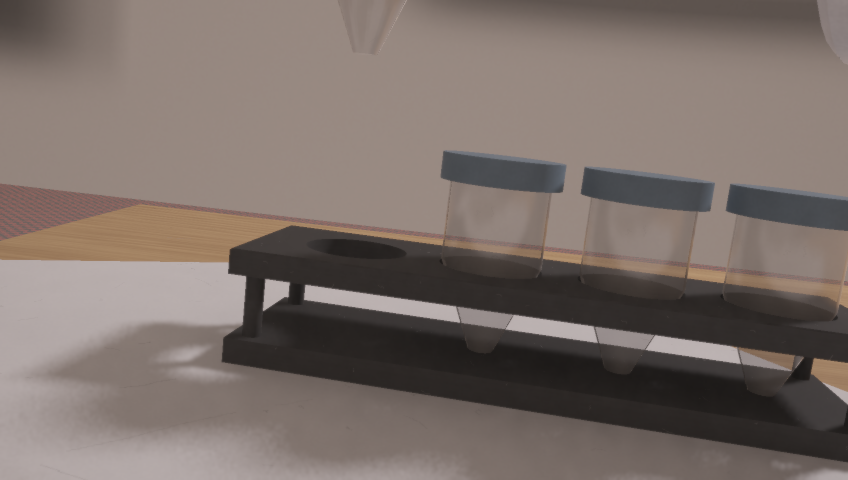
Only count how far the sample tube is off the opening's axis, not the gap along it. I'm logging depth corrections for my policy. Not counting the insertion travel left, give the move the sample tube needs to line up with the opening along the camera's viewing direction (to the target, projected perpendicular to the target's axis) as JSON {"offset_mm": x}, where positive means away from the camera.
{"offset_mm": -10}
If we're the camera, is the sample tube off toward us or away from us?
away from us
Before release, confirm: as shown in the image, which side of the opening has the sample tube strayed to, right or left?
Left
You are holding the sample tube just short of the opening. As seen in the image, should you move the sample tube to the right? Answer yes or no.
Yes
